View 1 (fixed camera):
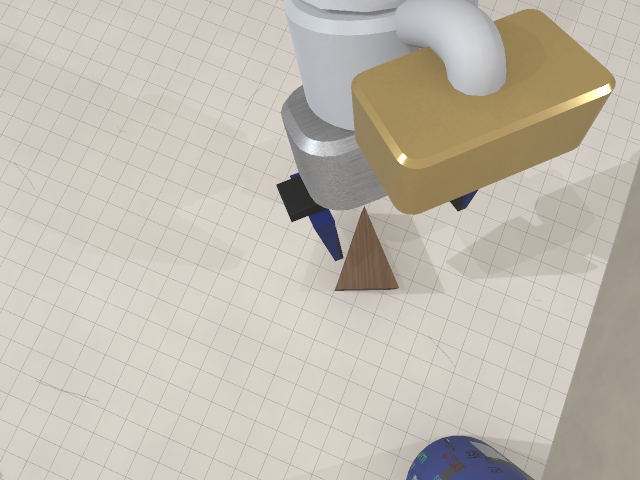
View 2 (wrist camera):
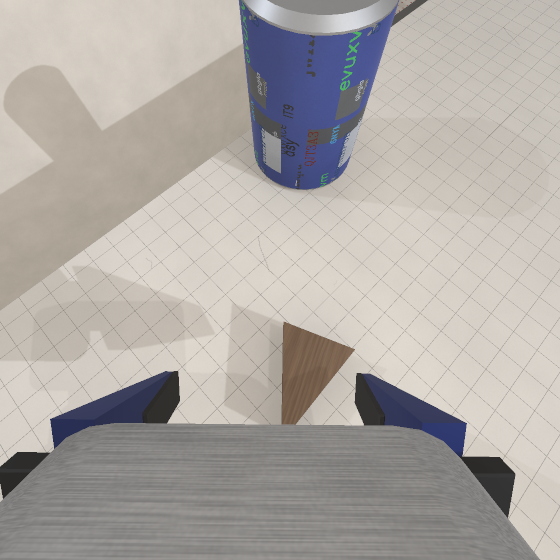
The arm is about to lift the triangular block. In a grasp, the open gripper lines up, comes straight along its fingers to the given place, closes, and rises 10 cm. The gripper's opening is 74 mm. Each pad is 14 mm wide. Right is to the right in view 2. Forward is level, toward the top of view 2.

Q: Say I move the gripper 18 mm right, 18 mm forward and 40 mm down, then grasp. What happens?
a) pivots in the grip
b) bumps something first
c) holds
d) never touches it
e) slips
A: c

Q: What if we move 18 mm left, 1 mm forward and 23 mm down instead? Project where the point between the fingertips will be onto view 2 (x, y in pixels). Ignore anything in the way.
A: (232, 384)

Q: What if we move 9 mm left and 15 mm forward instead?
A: (248, 350)
